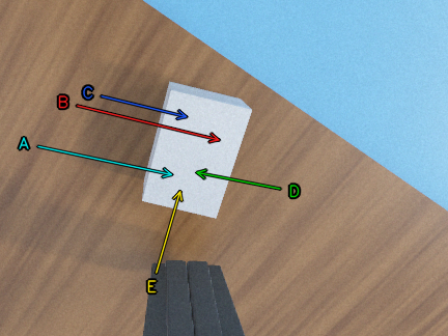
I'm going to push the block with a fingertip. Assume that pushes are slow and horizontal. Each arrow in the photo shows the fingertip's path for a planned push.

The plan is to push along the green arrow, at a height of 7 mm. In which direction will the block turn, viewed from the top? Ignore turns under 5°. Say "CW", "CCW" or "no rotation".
CW
